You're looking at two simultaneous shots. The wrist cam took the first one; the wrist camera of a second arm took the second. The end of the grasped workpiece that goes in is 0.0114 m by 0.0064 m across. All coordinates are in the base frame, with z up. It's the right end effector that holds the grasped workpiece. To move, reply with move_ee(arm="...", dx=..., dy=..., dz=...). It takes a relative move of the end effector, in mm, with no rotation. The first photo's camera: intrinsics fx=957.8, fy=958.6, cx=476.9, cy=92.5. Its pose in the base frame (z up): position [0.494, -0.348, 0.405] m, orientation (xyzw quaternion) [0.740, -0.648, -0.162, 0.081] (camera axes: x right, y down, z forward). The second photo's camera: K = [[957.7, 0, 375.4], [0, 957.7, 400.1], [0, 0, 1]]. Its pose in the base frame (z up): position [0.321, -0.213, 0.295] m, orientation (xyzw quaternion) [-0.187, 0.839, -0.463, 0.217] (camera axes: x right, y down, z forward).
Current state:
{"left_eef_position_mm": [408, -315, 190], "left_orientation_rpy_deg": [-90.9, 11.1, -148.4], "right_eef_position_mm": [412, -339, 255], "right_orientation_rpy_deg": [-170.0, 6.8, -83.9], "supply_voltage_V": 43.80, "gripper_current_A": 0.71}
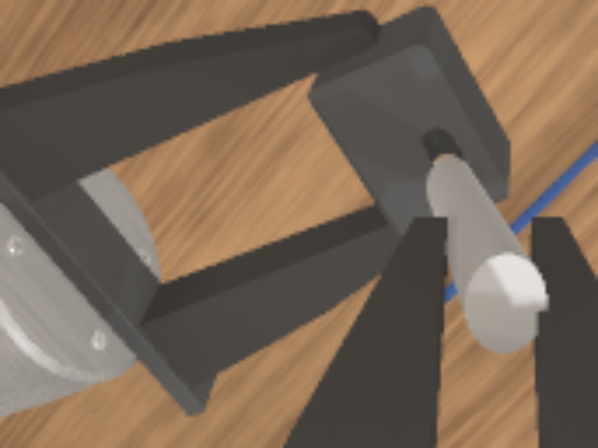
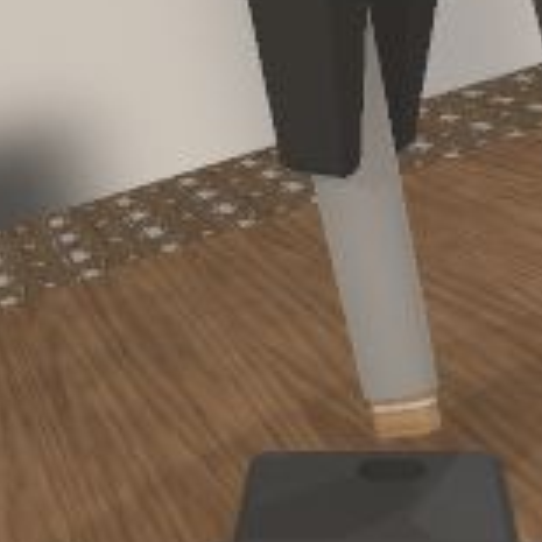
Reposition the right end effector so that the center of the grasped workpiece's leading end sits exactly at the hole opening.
move_ee(arm="right", dx=3, dy=2, dz=-7)
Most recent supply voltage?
43.80 V
